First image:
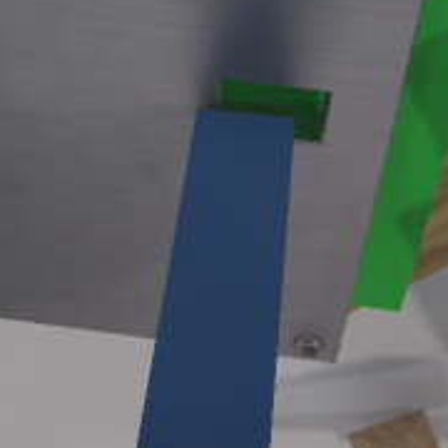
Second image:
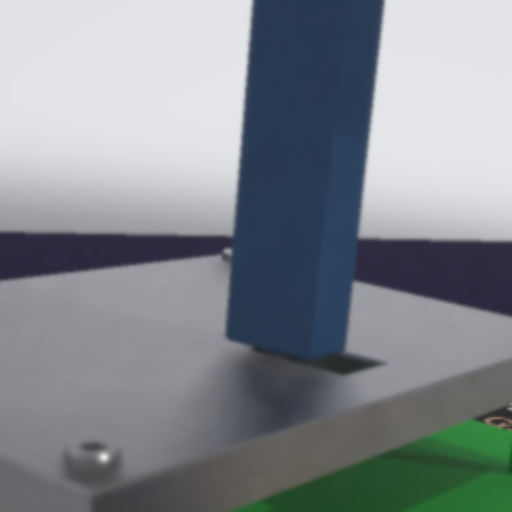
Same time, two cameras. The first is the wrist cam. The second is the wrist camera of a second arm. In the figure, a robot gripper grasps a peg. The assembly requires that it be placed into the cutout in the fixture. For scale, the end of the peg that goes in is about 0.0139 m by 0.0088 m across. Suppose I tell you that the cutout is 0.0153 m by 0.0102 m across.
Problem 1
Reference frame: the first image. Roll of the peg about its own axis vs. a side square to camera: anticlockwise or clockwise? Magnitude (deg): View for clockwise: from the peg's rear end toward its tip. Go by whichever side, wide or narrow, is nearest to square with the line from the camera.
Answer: anticlockwise, 3°

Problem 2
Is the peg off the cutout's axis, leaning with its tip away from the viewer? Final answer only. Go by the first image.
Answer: yes

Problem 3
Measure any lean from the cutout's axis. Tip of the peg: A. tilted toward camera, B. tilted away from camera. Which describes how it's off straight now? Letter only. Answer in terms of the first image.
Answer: B

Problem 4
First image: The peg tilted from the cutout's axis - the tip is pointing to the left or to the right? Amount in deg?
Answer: 0°

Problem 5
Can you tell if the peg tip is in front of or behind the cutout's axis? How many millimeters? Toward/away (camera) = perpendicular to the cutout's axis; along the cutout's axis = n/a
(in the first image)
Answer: behind, 3.5 mm

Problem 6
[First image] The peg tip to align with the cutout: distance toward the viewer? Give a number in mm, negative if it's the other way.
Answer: 3.5

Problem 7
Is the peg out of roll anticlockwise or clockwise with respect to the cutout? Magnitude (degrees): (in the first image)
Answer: anticlockwise, 2°
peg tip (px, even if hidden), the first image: (244,133)
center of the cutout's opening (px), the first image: (270,113)
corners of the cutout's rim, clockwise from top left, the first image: (219,80), (328,93), (319,144), (214,132)
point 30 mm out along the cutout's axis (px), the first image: (254,281)
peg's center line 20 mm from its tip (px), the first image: (231,237)
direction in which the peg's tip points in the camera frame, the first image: [0.13, -0.64, 0.76]
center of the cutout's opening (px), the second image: (319,356)
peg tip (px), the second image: (285,347)
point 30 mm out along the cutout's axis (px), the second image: (340,131)
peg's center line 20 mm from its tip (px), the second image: (299,198)
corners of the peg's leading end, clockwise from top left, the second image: (229,340), (263,334), (340,353), (308,360)
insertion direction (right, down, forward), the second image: [-0.10, 0.94, 0.33]
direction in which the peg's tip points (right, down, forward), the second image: [-0.11, 0.94, 0.31]
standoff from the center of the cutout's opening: 1.1 mm
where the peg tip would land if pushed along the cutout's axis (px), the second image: (284,354)
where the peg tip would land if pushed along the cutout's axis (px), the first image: (245,128)

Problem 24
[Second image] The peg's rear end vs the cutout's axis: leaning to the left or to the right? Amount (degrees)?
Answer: right, 1°
